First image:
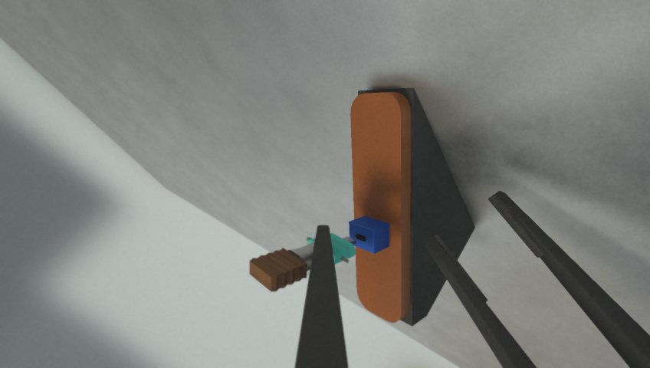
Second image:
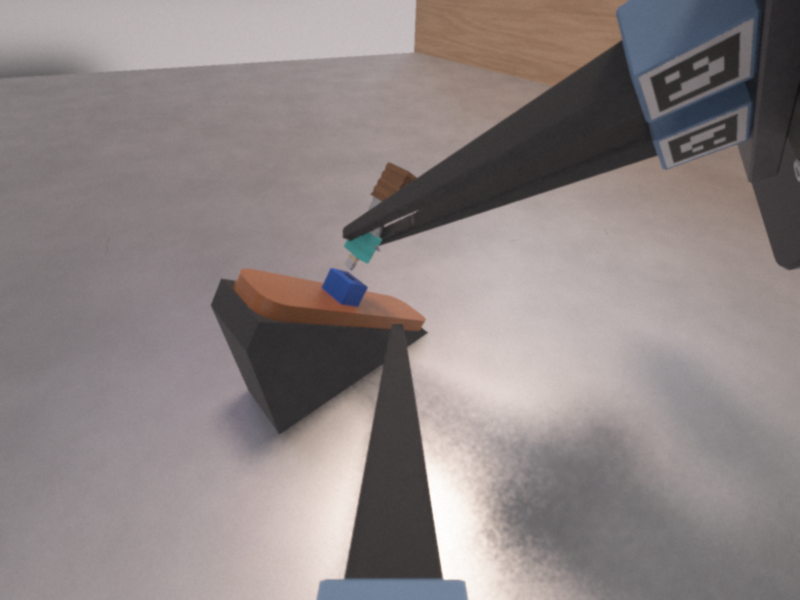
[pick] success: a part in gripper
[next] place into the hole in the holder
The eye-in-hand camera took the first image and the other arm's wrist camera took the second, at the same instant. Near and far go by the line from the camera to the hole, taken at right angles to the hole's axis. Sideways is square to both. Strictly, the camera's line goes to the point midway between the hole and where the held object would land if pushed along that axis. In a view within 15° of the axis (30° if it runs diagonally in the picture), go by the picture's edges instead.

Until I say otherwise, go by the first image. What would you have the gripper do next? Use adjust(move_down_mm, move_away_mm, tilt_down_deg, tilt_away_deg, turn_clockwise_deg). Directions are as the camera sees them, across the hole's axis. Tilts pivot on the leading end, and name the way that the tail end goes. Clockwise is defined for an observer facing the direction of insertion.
adjust(0.3, -2.2, 1, 3, -7)
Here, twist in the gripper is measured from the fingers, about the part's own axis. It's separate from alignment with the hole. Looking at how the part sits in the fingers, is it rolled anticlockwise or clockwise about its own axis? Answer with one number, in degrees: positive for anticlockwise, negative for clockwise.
-0.2
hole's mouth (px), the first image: (360, 237)
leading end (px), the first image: (351, 240)
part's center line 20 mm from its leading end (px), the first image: (313, 255)
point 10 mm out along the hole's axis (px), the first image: (342, 245)
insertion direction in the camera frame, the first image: [0.76, -0.20, 0.62]
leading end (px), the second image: (348, 267)
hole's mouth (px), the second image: (349, 277)
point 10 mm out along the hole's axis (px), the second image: (360, 254)
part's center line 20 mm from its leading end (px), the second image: (372, 223)
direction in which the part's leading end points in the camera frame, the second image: [-0.51, 0.83, 0.22]
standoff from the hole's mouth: 3.1 mm
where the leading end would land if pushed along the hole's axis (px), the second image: (345, 274)
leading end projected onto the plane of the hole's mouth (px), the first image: (357, 238)
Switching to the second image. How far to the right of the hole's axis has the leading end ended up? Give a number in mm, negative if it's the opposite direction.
-2.0
